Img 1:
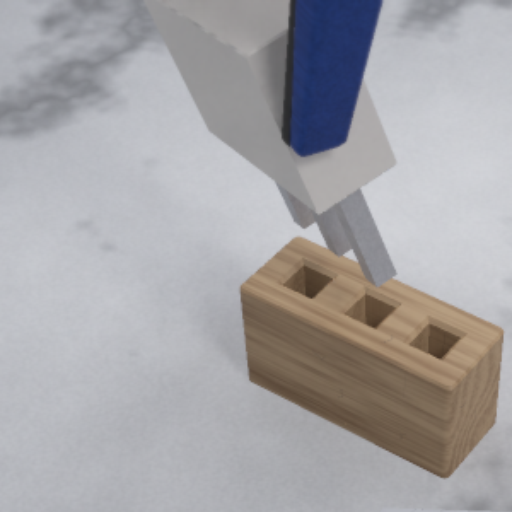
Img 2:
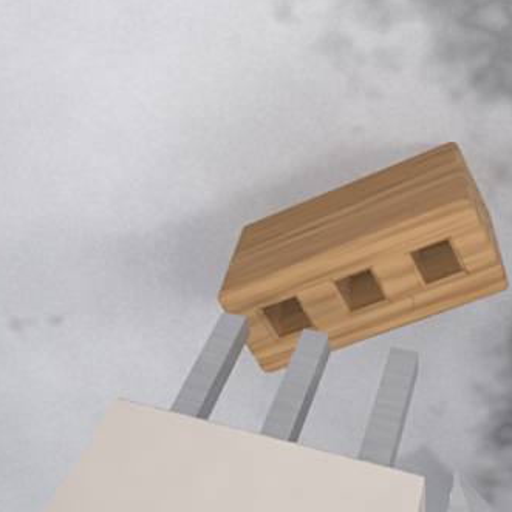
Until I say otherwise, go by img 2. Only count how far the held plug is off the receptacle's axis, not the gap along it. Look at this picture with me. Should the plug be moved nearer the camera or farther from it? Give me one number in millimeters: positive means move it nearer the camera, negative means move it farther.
+2.0 mm

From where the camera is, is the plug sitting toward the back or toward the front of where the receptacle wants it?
back

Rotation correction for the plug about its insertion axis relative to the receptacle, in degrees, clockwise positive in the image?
-24

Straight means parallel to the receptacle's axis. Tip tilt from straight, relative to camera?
16° toward the camera.

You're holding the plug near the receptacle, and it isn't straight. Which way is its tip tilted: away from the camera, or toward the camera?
toward

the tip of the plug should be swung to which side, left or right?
left

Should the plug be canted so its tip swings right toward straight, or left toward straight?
Left

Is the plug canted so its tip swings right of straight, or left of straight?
Right

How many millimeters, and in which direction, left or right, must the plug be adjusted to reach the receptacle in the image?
5.2 mm, right
